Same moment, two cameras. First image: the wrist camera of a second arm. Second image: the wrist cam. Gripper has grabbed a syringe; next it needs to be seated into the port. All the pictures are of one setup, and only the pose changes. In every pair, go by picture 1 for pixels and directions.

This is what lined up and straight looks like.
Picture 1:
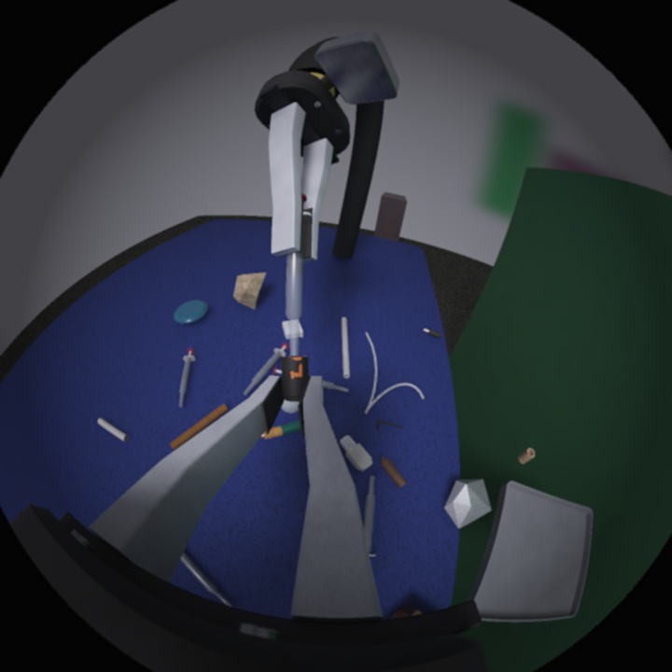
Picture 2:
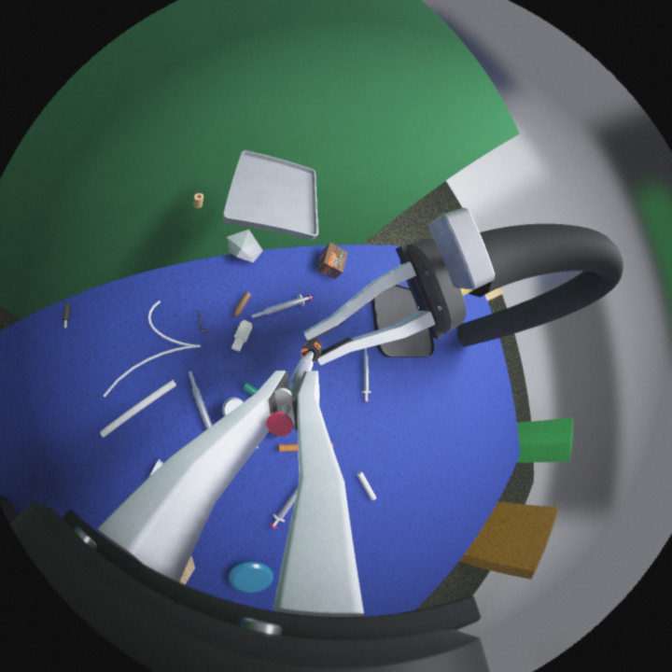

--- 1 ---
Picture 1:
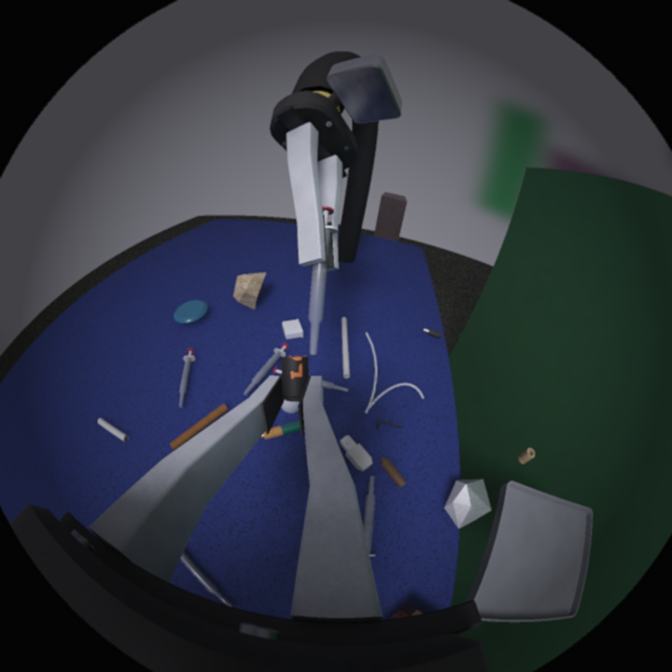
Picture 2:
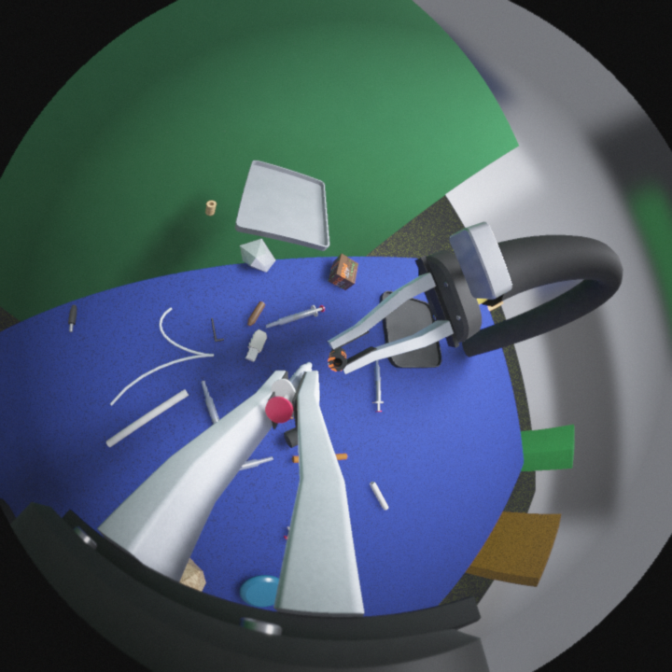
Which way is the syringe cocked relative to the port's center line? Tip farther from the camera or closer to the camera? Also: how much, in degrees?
4 deg farther
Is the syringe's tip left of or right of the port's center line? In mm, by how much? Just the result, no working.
11 mm right
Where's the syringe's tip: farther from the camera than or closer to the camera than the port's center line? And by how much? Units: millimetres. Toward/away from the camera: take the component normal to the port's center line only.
20 mm farther
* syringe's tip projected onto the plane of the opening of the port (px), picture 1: [313, 354]
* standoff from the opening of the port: 0 mm

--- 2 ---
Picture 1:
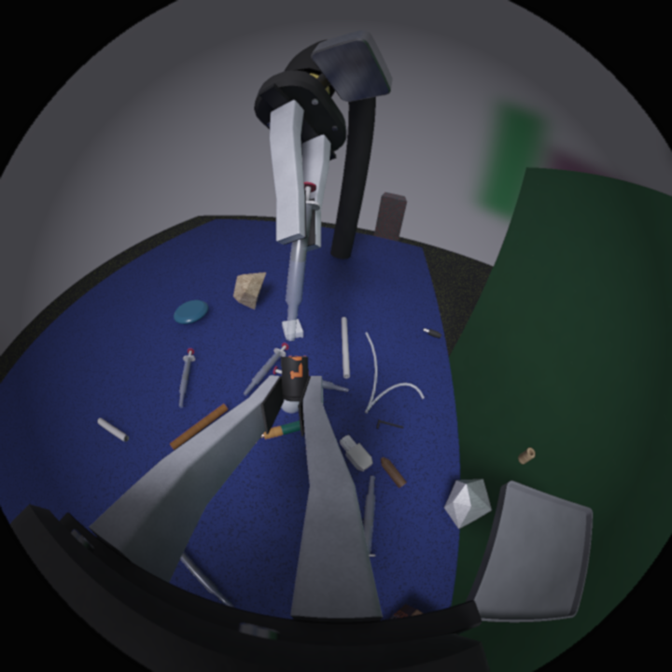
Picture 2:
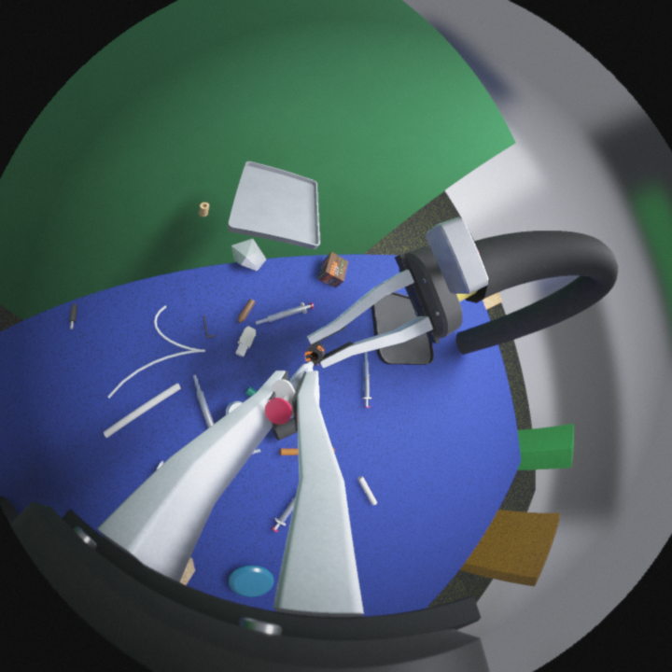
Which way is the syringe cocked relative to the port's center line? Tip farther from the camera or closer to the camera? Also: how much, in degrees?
4 deg farther
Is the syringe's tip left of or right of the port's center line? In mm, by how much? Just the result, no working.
2 mm left
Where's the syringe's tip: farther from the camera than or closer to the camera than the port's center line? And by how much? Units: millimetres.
4 mm farther
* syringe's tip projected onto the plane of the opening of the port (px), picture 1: [291, 356]
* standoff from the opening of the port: 9 mm

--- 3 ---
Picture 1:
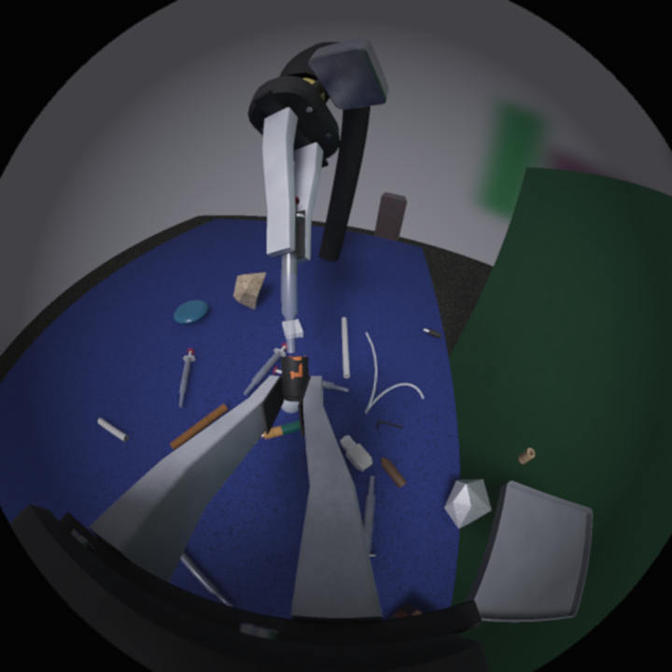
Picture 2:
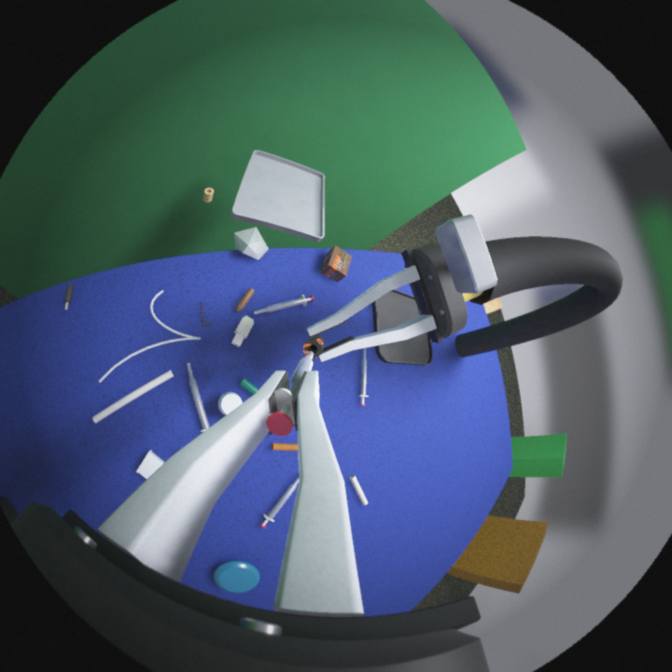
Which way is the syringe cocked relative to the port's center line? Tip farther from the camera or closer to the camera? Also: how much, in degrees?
1 deg closer
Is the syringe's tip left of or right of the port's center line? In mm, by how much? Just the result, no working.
2 mm left
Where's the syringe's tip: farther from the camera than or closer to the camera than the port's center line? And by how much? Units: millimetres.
3 mm farther
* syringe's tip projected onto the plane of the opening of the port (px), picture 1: [291, 356]
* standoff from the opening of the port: 2 mm

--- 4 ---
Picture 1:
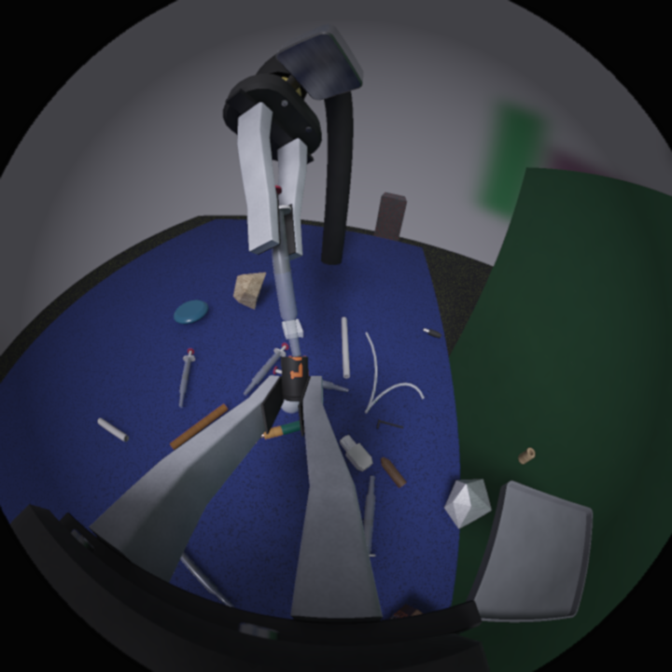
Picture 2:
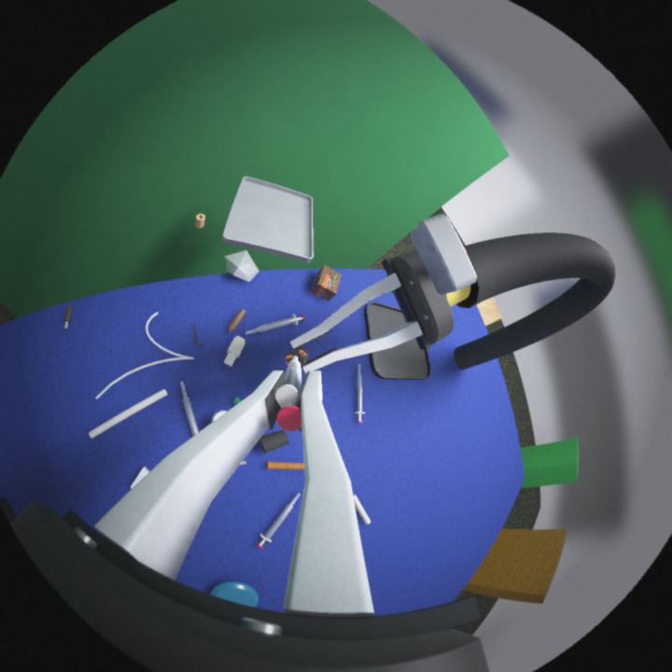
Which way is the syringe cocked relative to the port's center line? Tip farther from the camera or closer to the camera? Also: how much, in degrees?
6 deg farther
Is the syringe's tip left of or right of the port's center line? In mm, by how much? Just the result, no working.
1 mm right
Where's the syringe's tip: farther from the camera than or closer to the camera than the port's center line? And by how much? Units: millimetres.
1 mm closer
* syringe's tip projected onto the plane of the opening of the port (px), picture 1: [296, 356]
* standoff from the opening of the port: 1 mm
